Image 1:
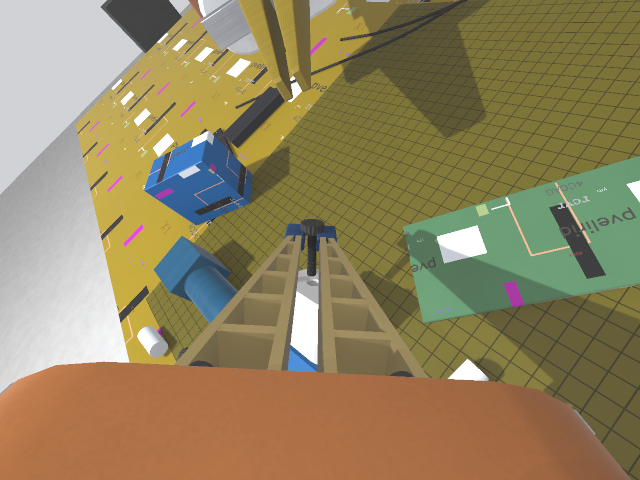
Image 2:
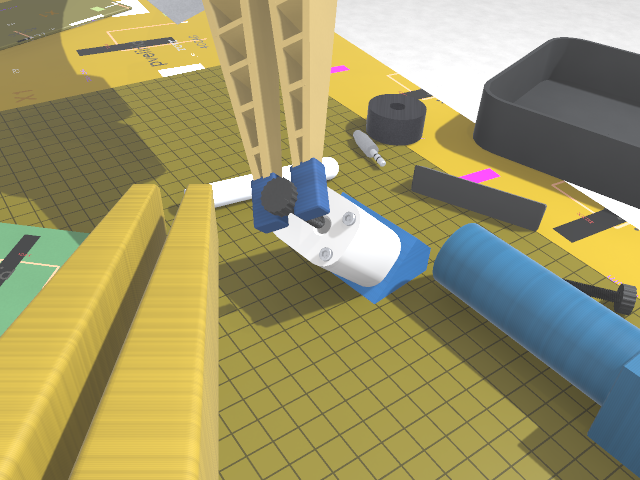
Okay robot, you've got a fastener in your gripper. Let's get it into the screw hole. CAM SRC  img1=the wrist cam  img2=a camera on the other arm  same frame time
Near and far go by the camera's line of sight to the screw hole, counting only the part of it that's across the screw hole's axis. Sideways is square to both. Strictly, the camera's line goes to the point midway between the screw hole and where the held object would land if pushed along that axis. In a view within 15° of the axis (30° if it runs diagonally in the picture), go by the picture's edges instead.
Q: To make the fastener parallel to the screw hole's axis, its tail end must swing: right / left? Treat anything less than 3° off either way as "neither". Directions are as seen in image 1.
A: neither

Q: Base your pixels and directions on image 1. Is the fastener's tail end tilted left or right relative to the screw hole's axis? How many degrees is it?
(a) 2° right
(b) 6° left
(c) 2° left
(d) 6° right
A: c

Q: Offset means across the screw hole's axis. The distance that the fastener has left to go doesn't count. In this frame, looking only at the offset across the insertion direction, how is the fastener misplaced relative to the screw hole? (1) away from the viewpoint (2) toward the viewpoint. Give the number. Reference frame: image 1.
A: 1

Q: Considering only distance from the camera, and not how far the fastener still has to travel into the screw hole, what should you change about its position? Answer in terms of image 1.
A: Move it closer to the camera

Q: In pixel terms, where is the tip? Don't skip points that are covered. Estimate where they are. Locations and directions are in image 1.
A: (311, 274)

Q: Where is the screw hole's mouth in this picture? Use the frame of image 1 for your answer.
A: (313, 282)

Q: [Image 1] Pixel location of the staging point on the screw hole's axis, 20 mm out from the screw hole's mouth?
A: (315, 248)

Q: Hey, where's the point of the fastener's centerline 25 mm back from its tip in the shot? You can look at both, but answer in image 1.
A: (312, 231)

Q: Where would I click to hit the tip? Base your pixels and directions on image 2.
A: (319, 222)

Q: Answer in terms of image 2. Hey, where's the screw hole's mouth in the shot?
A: (322, 225)

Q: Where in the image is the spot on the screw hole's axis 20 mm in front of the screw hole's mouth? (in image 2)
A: (292, 208)

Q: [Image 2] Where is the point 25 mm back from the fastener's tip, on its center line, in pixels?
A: (283, 199)

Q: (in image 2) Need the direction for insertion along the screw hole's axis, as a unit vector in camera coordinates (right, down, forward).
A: [0.50, 0.27, 0.82]

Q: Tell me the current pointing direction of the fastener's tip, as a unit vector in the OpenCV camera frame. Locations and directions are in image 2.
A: [0.46, 0.28, 0.84]

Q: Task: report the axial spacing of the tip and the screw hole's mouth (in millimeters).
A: 4.4 mm

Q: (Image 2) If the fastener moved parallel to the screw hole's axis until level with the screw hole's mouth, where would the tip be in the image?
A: (325, 225)

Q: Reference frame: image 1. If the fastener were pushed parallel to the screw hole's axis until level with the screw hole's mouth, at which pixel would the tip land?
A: (311, 281)
